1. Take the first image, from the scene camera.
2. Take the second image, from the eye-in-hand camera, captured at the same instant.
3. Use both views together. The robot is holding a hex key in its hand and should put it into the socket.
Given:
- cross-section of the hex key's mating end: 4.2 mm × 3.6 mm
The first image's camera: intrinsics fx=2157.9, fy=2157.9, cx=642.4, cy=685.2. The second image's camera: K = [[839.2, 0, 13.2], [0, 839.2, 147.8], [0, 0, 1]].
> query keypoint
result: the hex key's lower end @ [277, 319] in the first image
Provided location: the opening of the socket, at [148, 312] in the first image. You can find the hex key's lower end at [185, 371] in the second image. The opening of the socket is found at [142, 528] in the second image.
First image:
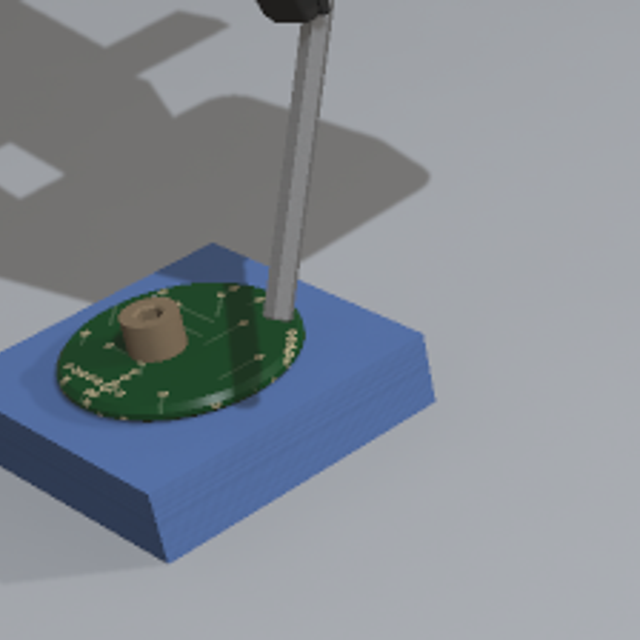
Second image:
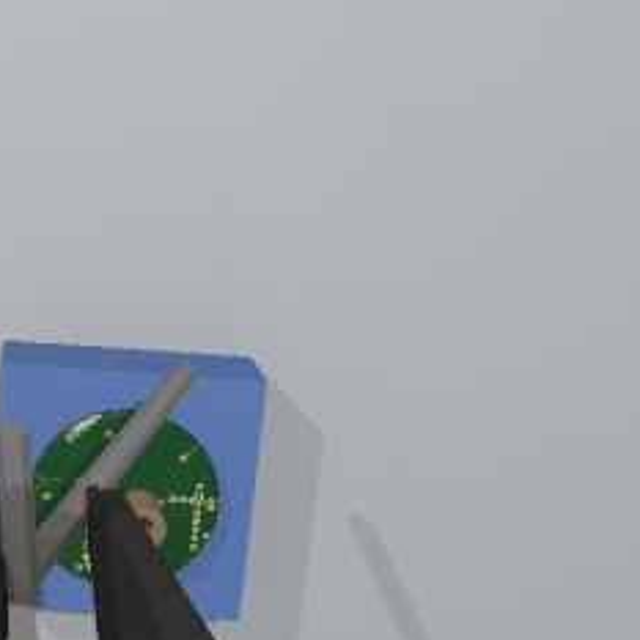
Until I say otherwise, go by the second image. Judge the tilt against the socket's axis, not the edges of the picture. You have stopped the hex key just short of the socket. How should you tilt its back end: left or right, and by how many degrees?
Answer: Right, 30.5°

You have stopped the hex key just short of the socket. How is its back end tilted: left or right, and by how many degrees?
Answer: Left, 30.5°

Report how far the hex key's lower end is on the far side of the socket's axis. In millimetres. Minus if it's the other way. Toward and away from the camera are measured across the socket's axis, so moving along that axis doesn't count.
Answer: -34.5

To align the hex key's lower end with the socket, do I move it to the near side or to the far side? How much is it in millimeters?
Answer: Far side, 34.5 mm

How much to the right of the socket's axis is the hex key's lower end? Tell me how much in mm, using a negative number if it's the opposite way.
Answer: 15.9

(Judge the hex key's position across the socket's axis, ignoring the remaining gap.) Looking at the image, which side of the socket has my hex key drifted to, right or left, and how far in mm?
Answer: Right, 15.9 mm

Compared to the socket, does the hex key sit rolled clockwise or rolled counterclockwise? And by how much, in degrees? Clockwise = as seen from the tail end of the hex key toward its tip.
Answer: Unclear from this view: probably between 11.0° clockwise and 19.0° counterclockwise. I'd look again from closer, or from another side.

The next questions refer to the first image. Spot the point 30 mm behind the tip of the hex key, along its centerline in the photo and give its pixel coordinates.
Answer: [306, 96]

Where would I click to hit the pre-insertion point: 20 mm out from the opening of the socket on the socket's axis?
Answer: [116, 192]

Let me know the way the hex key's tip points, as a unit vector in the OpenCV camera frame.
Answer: [-0.17, 0.96, 0.22]

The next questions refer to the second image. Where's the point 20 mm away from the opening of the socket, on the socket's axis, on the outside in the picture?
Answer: [158, 599]

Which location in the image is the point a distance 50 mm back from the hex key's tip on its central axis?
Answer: [44, 549]

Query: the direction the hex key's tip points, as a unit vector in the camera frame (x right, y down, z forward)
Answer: [0.52, -0.22, 0.83]

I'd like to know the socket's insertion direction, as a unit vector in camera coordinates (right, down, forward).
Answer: [0.02, -0.15, 0.99]

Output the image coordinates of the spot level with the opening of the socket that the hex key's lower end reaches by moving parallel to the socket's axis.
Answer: [173, 344]

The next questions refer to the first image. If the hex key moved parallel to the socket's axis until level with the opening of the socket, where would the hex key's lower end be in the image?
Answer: [295, 396]

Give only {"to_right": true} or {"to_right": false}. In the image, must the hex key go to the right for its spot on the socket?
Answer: {"to_right": false}

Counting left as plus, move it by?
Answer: 17.6 mm
